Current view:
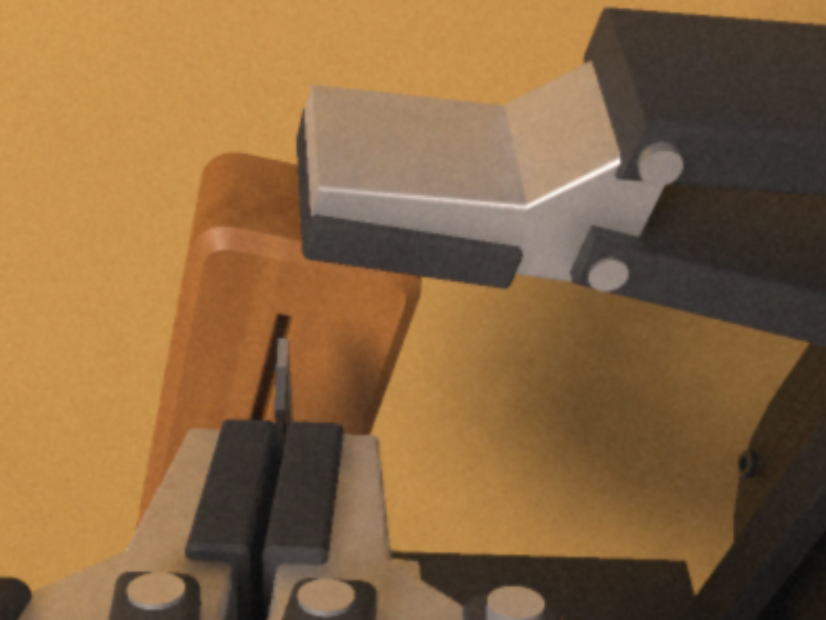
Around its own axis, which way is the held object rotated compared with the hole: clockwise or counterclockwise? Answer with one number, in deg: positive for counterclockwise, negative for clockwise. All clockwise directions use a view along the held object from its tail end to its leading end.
13.8
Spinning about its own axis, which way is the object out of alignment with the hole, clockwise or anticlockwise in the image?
It's out anticlockwise.
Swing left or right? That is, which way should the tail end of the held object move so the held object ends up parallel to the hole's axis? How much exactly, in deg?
0.8° left
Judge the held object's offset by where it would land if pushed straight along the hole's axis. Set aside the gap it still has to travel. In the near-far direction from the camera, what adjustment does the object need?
Move it farther from the camera.
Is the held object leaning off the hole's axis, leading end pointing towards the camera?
Yes
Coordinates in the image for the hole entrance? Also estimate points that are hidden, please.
(269, 377)
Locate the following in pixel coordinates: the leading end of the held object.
(287, 400)
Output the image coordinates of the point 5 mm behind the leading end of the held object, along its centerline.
(285, 434)
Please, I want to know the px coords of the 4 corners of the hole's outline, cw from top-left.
(278, 314), (293, 317), (261, 435), (247, 432)
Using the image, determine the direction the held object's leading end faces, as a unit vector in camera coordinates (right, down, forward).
[0.00, -0.80, 0.61]
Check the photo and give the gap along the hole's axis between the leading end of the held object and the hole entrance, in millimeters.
12.5
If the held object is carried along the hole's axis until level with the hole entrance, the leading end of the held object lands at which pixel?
(293, 326)
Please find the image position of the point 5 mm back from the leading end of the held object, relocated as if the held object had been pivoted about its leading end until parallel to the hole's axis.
(285, 432)
